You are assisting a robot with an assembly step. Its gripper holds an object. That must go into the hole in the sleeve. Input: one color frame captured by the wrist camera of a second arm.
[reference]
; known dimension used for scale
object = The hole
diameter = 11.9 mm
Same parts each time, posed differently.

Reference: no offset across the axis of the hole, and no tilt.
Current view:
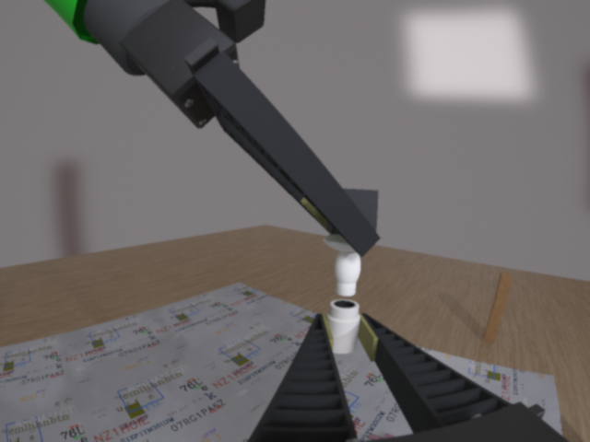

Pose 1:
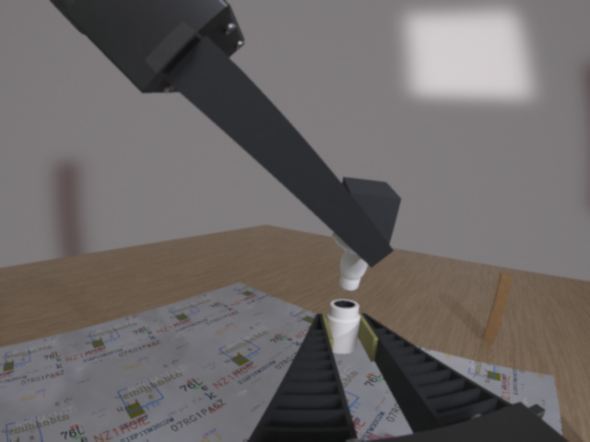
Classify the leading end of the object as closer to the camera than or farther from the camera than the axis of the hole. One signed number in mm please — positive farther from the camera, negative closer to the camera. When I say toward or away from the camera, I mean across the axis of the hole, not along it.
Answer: 0

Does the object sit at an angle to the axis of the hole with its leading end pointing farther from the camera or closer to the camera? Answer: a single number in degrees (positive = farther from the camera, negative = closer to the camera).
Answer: +21

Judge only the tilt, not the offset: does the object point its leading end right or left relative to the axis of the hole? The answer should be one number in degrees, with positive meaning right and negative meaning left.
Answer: -8

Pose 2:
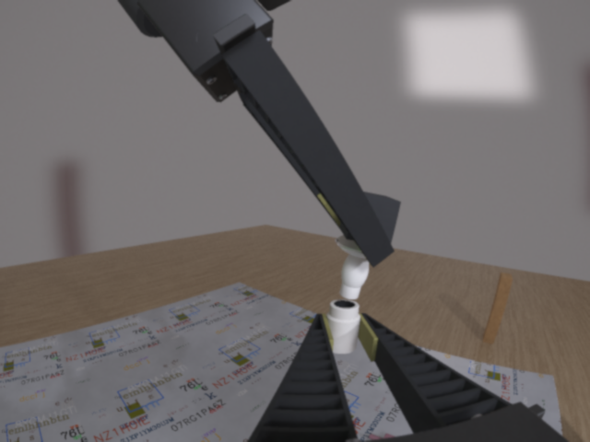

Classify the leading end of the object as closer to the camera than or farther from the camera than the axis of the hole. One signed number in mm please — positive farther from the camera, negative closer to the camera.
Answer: 0

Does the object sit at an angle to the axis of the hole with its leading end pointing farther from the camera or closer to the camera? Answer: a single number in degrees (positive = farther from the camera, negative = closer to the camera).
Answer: +6

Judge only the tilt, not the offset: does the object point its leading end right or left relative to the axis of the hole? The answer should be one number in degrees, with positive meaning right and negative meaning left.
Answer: -9

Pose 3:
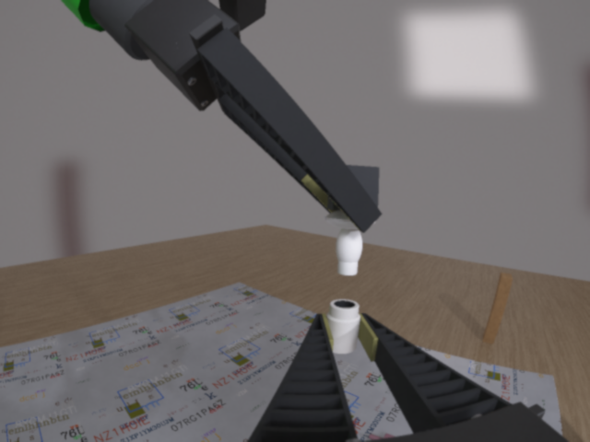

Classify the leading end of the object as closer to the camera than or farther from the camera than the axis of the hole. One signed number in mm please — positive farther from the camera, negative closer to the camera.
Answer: 0

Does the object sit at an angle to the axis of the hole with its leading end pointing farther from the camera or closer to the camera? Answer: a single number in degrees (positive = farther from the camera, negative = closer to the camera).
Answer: 0

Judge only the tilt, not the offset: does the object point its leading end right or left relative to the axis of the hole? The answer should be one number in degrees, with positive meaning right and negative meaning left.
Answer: 0
